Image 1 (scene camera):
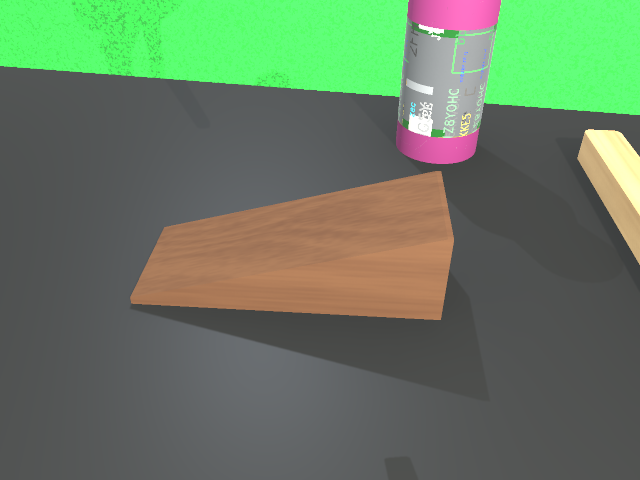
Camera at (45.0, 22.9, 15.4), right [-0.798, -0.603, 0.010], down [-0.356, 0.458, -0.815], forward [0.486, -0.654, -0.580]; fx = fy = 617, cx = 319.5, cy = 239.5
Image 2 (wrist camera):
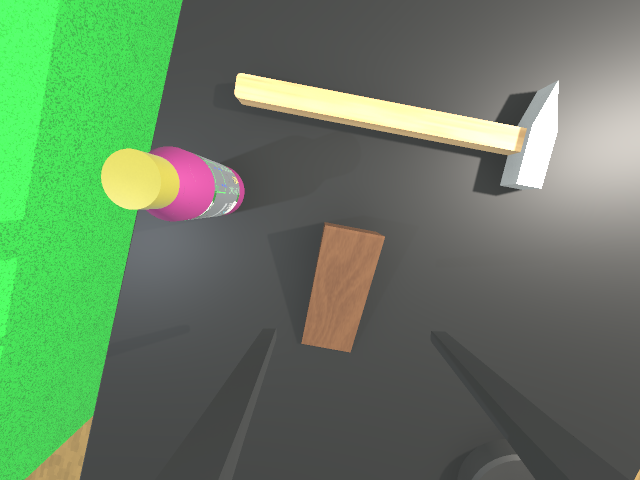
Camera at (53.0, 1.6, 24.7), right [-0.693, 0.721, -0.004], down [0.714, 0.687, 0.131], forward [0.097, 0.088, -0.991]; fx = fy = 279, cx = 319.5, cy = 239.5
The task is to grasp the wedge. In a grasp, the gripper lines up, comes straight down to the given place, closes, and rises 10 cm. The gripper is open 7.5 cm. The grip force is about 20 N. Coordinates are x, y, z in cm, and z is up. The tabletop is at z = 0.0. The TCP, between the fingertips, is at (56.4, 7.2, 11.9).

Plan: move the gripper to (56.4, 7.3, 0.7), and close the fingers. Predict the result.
It's held firmly, and lifts cleanly.

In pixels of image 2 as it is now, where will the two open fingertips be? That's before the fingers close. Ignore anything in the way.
(297, 275) and (382, 277)

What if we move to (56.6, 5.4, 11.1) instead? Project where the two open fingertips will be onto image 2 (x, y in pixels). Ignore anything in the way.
(251, 306) and (398, 308)

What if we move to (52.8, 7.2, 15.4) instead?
(330, 309) and (546, 313)
